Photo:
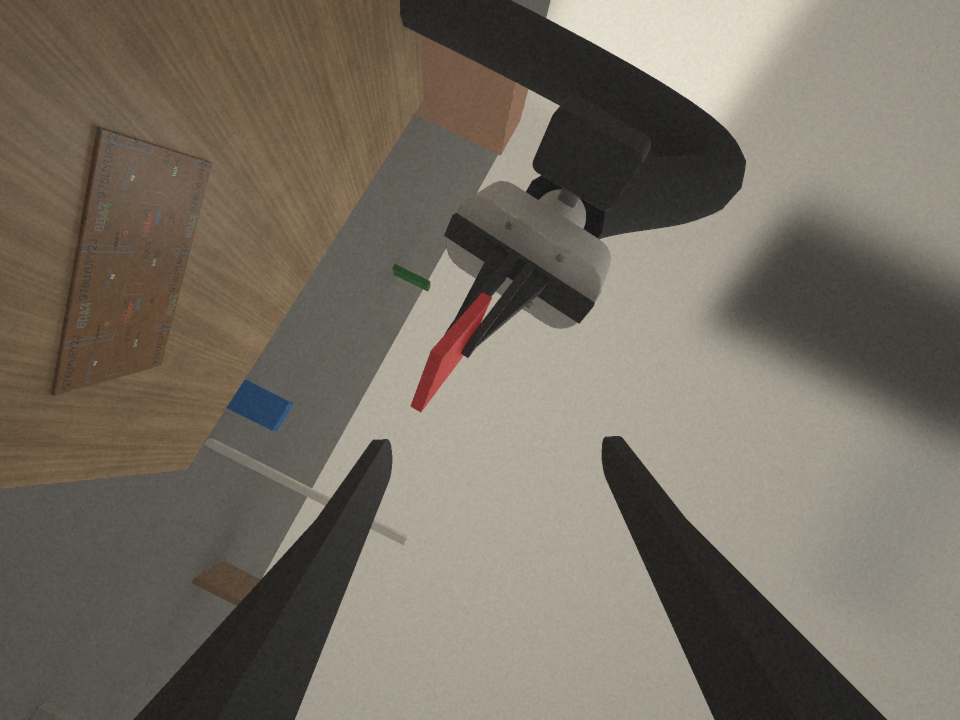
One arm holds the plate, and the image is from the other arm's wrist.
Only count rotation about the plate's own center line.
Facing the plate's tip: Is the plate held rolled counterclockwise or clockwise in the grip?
counterclockwise
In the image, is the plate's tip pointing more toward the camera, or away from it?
toward
